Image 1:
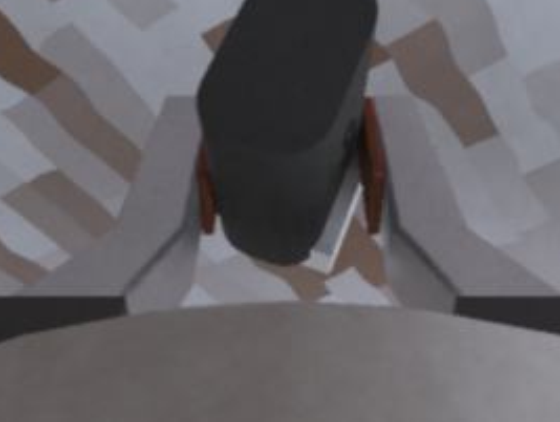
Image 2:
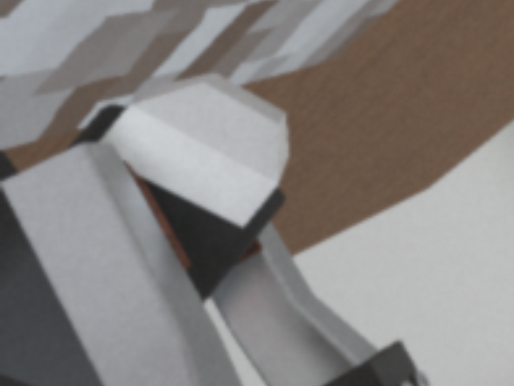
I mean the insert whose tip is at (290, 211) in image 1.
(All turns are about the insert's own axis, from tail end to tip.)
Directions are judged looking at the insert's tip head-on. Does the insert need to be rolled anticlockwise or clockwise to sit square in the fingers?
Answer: clockwise

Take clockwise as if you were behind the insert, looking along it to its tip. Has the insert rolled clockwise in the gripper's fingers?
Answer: yes

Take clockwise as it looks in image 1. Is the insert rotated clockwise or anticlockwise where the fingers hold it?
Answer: clockwise
